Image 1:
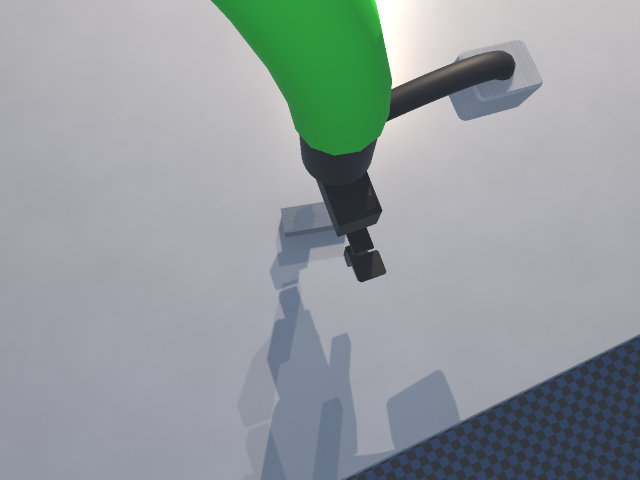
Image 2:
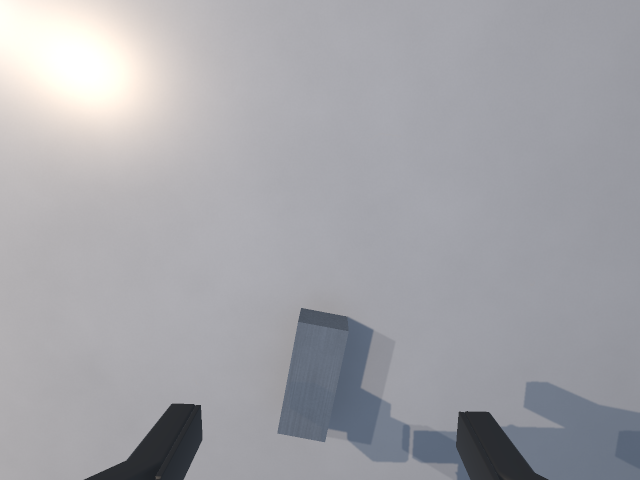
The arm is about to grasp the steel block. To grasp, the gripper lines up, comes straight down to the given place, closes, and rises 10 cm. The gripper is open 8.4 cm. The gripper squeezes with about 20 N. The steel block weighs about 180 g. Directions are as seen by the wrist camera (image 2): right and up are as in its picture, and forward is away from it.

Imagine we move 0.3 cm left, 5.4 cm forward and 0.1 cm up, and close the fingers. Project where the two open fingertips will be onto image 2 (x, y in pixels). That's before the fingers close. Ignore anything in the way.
(229, 367) and (410, 372)

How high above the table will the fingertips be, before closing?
1.3 cm

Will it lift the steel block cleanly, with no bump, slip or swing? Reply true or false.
true

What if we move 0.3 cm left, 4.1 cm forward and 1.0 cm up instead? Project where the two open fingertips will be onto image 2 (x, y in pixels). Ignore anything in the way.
(223, 356) and (417, 360)
